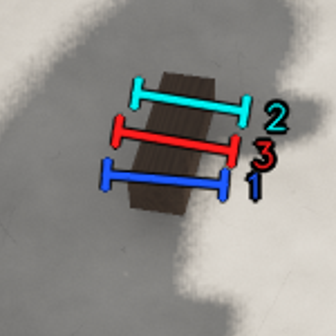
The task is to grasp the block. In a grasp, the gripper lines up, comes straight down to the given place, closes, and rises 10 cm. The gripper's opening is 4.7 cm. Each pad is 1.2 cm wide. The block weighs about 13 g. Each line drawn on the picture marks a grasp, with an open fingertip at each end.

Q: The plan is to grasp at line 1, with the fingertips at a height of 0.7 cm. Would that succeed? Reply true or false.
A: true
